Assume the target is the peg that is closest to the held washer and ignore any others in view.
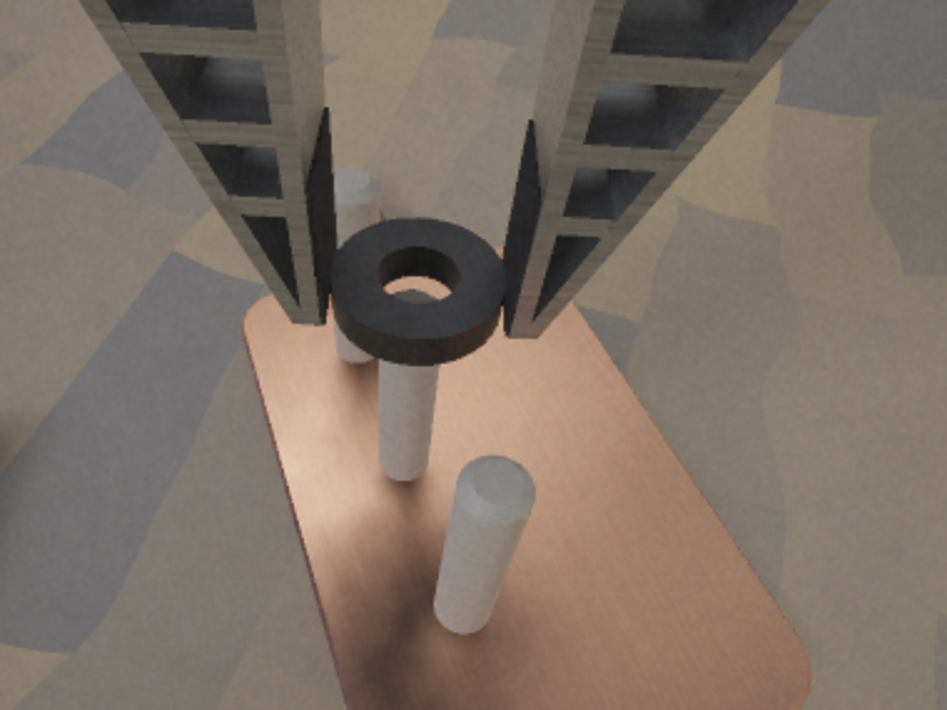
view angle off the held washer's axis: 46 degrees
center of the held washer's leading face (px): [416, 303]
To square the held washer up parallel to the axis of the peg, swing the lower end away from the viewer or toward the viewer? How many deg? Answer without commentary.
0 degrees
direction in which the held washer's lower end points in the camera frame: [-0.03, 0.56, 0.83]
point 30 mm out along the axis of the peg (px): [424, 102]
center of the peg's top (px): [412, 304]
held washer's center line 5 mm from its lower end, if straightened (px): [418, 277]
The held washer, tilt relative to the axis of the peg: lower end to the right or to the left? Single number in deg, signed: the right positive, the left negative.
0
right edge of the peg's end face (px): [434, 305]
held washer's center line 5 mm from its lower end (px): [418, 277]
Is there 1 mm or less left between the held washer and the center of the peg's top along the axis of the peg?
yes
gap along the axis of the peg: 0 mm
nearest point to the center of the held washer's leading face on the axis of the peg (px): [412, 303]
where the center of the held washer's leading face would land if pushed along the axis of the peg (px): [416, 304]
